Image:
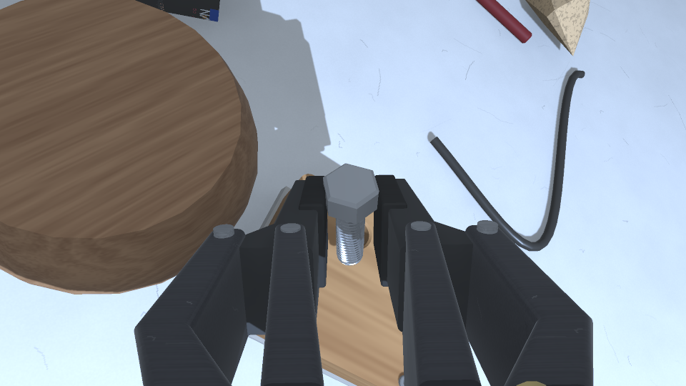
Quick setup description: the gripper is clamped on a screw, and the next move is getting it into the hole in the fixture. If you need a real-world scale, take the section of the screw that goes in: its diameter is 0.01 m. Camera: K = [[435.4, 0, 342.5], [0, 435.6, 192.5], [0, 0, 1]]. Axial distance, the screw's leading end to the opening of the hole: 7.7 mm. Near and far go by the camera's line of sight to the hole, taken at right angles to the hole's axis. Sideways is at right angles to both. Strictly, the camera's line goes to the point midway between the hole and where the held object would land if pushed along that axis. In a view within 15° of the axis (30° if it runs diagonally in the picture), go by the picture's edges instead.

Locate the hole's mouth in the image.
(357, 233)
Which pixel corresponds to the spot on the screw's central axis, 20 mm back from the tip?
(350, 224)
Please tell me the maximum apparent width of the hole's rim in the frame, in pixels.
28
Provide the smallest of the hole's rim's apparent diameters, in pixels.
24
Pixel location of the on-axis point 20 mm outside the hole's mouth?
(380, 220)
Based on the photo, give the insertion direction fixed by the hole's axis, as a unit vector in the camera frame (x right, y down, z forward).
[-0.38, 0.32, 0.87]
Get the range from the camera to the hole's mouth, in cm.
17.6 cm
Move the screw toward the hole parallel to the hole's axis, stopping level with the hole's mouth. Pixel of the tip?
(341, 258)
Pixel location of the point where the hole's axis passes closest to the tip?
(365, 228)
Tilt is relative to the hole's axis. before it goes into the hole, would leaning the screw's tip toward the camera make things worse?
no
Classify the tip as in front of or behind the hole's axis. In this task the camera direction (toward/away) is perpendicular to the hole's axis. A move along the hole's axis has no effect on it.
in front
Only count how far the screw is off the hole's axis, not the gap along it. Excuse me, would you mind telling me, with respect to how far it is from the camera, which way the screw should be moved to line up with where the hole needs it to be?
Farther from the camera
